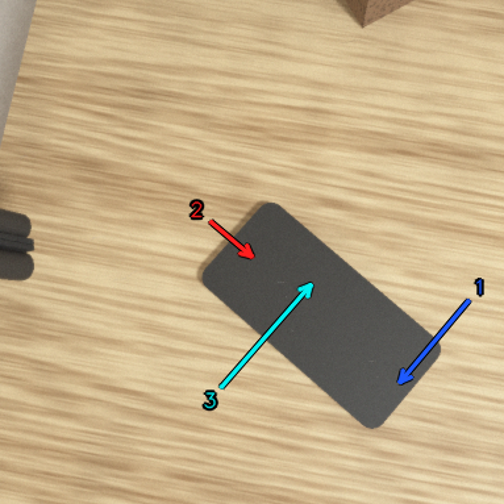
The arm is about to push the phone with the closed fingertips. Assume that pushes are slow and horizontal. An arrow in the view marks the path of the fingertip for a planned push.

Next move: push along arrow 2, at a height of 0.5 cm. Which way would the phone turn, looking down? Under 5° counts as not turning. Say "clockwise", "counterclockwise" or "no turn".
no turn
